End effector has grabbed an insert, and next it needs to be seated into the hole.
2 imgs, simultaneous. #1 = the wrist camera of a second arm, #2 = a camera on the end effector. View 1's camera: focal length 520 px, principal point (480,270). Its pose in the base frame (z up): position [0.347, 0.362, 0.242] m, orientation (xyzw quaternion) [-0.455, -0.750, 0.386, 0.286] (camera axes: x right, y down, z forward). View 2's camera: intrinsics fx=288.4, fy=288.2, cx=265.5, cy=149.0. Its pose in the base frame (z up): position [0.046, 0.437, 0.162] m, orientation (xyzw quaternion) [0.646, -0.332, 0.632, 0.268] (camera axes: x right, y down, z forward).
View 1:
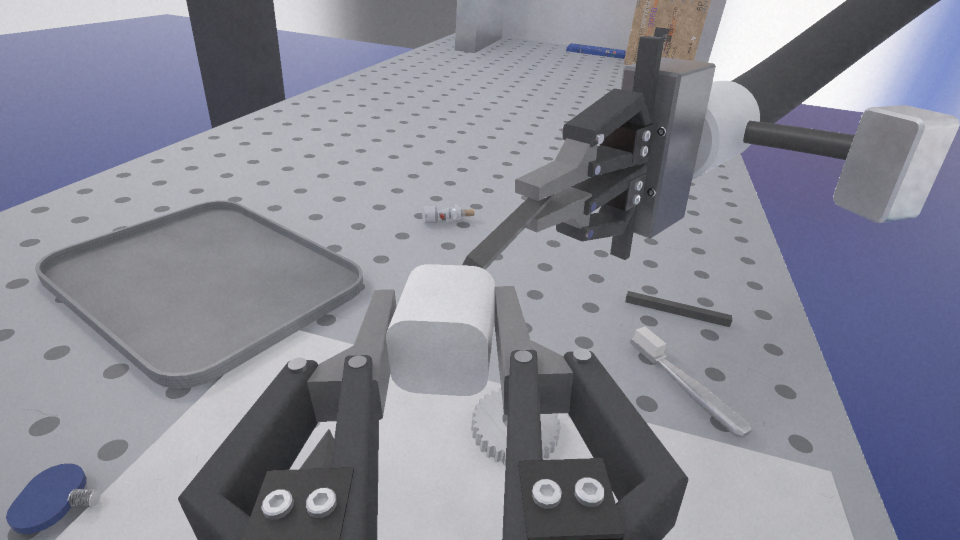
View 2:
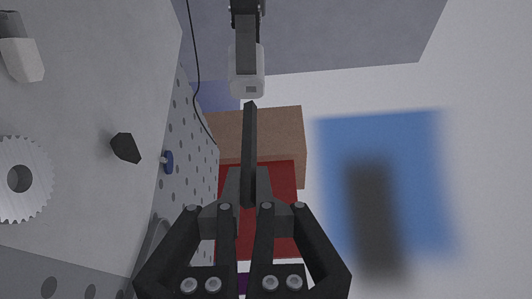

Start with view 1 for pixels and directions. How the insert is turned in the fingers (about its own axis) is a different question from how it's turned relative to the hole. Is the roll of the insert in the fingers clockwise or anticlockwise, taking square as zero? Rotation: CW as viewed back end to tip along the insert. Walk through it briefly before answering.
Across its tip, its midline runs from (463,262) to (479,273)
Square in the fingers, that would run from (462,266) to (480,270)
So it's rolled about 26° anticlockwise
Final answer: Anticlockwise
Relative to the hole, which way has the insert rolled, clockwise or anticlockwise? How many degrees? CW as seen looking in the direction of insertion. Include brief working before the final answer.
Across its tip, its midline runs from (463,262) to (479,273)
Matched to the hole, that would run from (462,266) to (480,270)
So it's rolled about 26° anticlockwise
Final answer: 26° anticlockwise
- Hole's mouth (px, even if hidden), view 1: (455,290)
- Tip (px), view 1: (471,268)
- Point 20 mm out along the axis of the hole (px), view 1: (463,260)
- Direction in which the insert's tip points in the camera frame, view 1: [-0.44, 0.45, -0.78]
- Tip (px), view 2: (250,105)
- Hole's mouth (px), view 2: (250,89)
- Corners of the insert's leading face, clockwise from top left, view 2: (243,103), (252,99), (257,106), (248,110)
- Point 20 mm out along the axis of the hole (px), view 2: (250,113)
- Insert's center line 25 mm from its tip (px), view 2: (249,130)
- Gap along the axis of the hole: 15.0 mm
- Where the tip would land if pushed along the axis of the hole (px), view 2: (250,86)
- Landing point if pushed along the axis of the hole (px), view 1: (466,291)
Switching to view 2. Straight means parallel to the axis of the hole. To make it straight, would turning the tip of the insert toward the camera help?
Yes
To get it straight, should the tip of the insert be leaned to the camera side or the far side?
Lean it 21° to the camera side.
